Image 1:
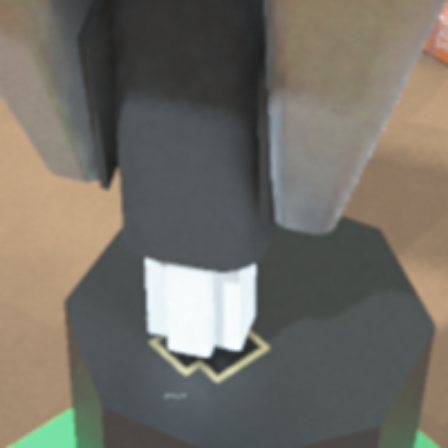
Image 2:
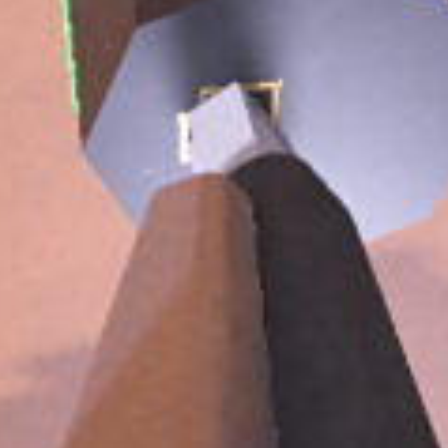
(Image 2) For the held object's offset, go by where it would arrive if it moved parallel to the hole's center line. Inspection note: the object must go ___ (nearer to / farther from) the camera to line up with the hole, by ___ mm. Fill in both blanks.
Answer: Farther from, 1.0 mm
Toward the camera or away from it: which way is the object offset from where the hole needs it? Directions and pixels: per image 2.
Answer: Toward
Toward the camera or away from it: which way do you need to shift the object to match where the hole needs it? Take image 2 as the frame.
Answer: Away
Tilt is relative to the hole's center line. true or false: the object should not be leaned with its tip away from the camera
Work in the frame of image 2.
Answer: true
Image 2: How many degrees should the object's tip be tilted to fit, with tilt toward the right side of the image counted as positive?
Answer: 3°
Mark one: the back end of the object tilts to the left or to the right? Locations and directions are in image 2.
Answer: right
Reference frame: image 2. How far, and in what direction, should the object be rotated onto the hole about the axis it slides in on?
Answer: 33 degrees clockwise
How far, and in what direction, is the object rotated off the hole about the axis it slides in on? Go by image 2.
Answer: 33 degrees counterclockwise
